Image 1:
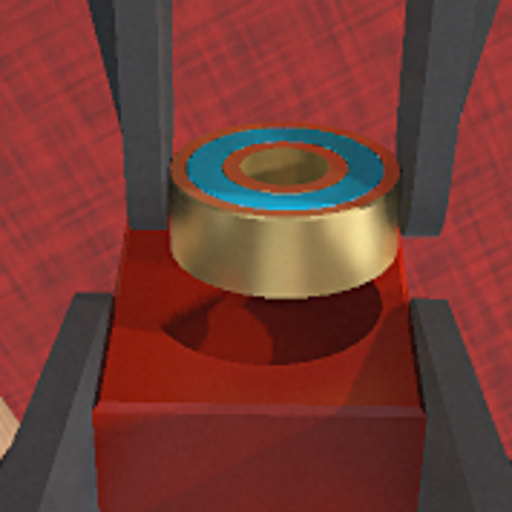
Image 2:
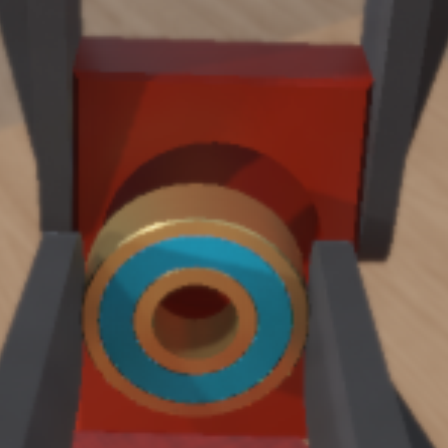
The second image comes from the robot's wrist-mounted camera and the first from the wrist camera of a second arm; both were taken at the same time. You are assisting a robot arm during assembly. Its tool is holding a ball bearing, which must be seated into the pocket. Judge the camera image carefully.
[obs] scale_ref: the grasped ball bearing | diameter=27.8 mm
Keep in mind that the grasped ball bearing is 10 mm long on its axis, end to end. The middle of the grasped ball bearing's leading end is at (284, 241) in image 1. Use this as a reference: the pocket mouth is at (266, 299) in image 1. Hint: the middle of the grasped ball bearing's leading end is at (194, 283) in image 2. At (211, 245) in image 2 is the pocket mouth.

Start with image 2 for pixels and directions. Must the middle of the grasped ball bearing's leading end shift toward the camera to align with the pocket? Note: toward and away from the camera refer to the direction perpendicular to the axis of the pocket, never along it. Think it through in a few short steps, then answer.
Image 2: leading end at (194, 283), pocket at (211, 245)
Image 1: leading end at (284, 241), pocket at (266, 299)
Let g be the gap along the axis, d the offset away from image 2's camera, and s the offset to the right in image 2
s ≈ -2.2 mm
In image 2 it looks 4.8 mm out along the axis: 0.41 g + 0.91 d + 0.01 s = 4.8
In image 1 it looks 7.1 mm out along the axis: 0.85 g + 0.53 d - 0.02 s = 7.1
Solving: g = 6.9 mm, d = 2.2 mm
=> Yes
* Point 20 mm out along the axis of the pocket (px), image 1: (269, 152)
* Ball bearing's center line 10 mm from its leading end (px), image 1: (285, 166)
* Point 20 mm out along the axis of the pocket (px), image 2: (212, 315)
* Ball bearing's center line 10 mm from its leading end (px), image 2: (195, 322)
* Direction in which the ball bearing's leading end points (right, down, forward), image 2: [0.00, -0.50, 0.87]
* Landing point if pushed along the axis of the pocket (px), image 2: (195, 260)
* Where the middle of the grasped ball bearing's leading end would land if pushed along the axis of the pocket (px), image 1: (283, 290)
